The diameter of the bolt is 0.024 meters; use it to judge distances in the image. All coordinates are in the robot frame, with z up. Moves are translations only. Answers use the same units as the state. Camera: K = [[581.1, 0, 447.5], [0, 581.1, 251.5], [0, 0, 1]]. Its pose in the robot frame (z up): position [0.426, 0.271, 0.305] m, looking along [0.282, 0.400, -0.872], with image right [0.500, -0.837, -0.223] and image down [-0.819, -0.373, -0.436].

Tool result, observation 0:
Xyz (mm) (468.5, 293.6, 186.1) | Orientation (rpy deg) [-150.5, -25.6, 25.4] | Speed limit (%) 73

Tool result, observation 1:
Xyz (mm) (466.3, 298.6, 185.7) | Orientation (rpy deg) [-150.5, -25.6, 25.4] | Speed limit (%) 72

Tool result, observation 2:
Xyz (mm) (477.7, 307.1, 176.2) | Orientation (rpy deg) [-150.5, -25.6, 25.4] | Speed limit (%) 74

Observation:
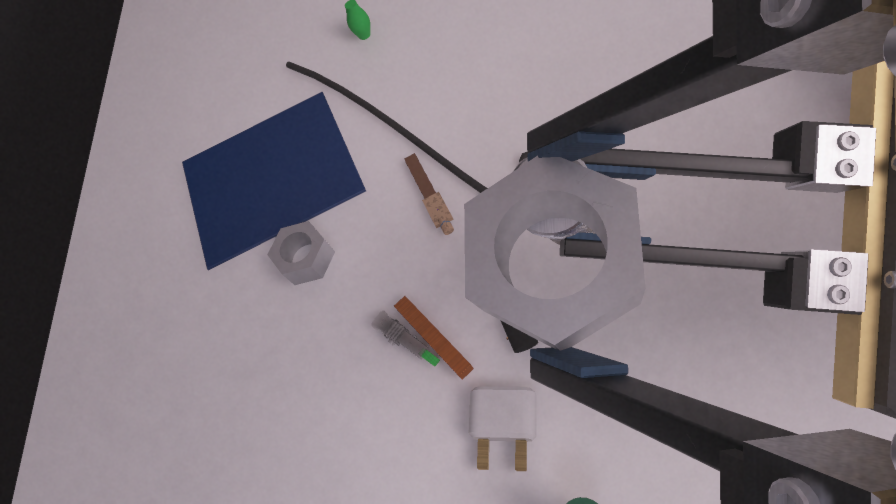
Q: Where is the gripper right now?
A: (477.7, 307.1, 176.2)
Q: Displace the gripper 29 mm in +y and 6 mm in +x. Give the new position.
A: (483.7, 336.1, 176.2)
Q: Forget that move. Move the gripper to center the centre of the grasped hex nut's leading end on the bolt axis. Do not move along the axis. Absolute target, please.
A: (492.3, 316.7, 184.4)
